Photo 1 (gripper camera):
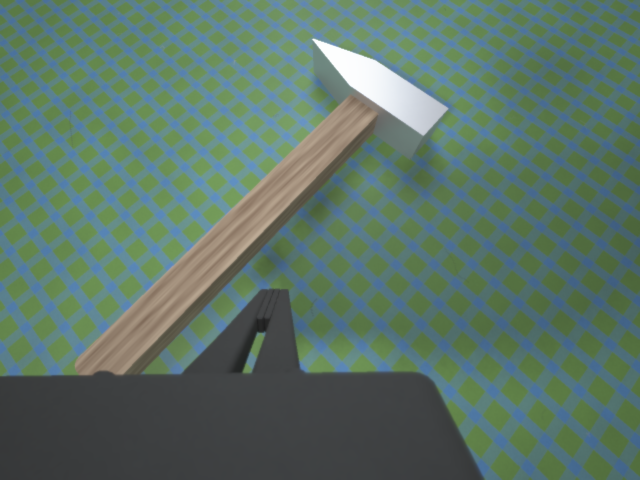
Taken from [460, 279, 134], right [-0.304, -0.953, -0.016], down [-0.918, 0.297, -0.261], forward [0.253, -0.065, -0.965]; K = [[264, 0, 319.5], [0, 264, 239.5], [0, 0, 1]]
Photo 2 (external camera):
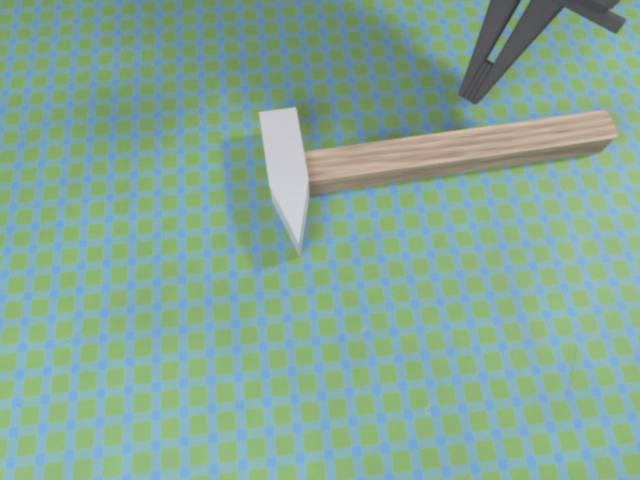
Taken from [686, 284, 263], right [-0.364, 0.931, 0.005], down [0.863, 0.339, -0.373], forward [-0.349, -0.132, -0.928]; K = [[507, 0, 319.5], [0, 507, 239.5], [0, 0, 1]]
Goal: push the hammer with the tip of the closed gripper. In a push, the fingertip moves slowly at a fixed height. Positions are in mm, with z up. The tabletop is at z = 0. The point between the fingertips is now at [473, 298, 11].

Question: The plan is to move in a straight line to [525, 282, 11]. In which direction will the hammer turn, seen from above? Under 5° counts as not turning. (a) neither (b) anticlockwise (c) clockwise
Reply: c

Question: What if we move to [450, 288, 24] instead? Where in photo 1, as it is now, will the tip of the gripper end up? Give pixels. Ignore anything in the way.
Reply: [311, 343]
